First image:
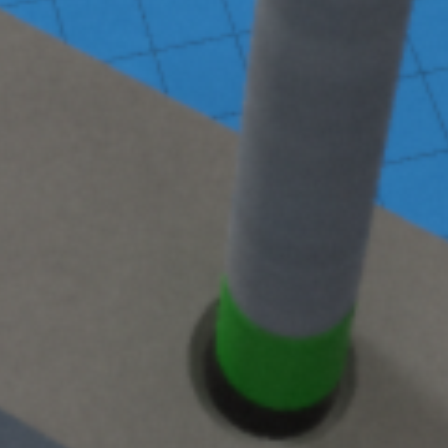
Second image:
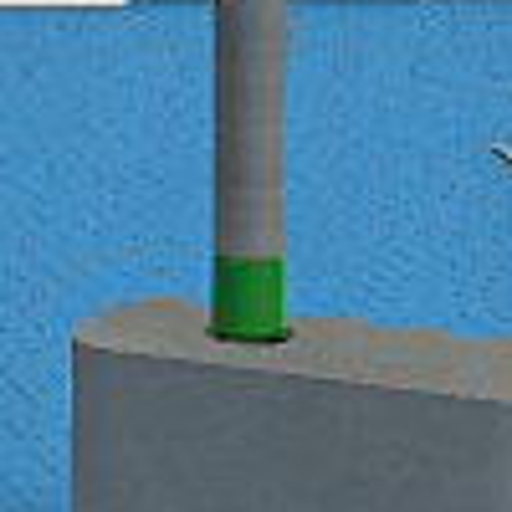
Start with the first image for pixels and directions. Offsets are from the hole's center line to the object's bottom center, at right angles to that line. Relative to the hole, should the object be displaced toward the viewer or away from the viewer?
Toward the viewer
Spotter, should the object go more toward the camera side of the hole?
Yes
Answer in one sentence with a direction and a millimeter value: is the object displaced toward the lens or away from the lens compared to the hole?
It is displaced 0.9 mm away from the lens.
